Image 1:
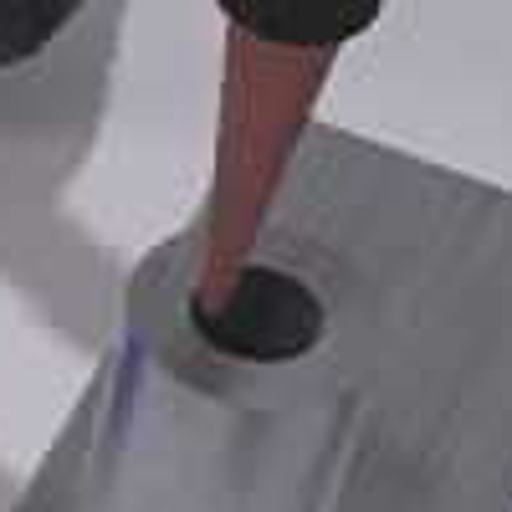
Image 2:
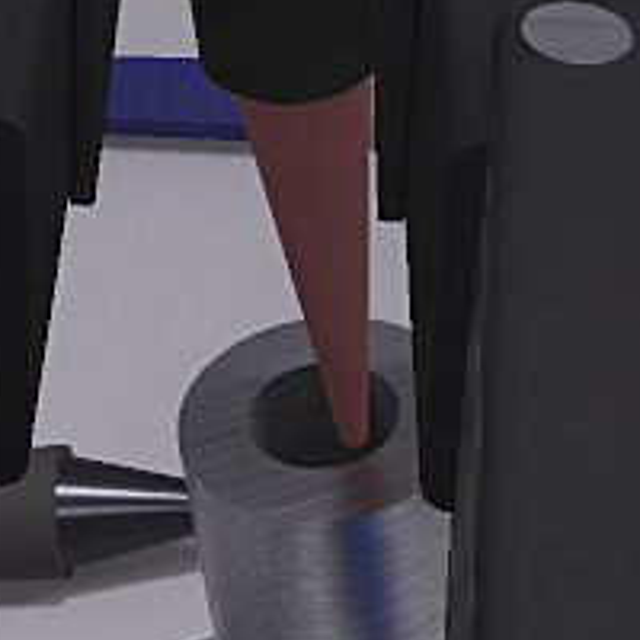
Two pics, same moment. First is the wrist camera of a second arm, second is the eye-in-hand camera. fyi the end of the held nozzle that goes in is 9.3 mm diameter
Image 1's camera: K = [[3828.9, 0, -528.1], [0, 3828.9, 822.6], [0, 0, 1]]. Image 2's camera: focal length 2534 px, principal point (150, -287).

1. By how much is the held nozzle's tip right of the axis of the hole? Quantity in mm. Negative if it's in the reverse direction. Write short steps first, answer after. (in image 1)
Tip at (213, 306), hole at (256, 313)
Gap along the axis ≈ 0.2 mm
Pushed straight in, it lands at (212, 307)
Its miss has a component of 43.6 px left
Scale that way ≈ 12.71 px/mm
Offset = 43.6 / 12.71 = 3.4 mm
So: -3.4
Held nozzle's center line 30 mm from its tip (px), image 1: (288, 16)
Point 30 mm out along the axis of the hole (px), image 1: (335, 23)
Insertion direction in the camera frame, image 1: [-0.03, 0.60, 0.80]
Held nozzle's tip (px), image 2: (354, 437)
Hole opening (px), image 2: (323, 413)
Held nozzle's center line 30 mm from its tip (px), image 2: (302, 78)
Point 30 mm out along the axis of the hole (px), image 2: (269, 59)
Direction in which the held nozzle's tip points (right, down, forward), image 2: [0.15, 0.89, 0.43]
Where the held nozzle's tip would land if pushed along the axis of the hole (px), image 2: (354, 438)
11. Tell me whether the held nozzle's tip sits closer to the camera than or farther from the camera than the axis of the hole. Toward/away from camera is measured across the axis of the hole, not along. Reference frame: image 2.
Closer
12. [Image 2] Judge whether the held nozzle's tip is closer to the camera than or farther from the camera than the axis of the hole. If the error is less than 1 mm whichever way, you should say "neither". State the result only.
Closer
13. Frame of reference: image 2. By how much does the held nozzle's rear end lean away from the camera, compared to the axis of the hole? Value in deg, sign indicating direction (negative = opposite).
0
